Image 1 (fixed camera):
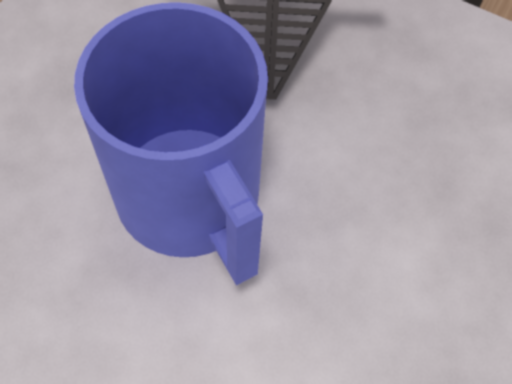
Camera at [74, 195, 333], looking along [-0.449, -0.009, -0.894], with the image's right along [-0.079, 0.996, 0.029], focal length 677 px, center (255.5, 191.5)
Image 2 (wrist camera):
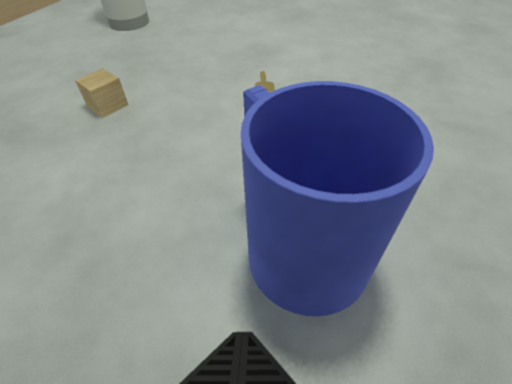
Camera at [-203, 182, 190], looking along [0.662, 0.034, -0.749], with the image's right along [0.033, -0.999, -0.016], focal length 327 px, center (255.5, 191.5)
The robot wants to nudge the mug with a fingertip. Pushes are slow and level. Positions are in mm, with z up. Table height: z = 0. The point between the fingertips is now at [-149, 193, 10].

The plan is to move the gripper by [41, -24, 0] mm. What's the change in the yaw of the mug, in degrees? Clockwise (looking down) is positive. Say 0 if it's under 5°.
0

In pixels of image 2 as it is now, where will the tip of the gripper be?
[285, 271]

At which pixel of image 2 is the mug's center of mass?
[309, 207]
